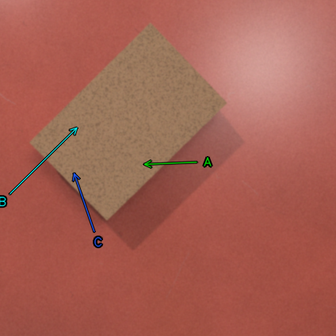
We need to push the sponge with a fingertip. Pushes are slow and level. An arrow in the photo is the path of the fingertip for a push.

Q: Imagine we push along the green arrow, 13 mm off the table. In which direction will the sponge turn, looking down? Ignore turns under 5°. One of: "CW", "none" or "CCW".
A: CW
